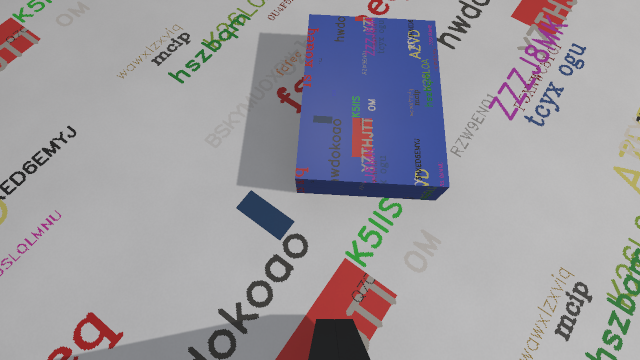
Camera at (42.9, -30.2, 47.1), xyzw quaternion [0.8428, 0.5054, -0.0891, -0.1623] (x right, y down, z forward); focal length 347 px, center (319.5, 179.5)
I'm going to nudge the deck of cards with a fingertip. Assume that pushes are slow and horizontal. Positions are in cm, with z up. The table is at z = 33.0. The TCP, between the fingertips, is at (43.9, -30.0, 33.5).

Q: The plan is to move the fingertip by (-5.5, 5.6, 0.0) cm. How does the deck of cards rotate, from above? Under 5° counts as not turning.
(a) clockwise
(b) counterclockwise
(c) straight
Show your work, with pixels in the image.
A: The push goes from (333, 337) to (385, 149).
In the image, it goes mostly up.
The center of mass is at (369, 102). Projected to the push's height, it's at (368, 106).
The push's line passes right of the center of mass.
Pushing up, right of the center of mass, turns it counterclockwise.
Answer: b

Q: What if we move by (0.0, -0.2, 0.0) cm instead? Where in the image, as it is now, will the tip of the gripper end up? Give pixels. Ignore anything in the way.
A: (329, 340)

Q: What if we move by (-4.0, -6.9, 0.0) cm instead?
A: (109, 329)
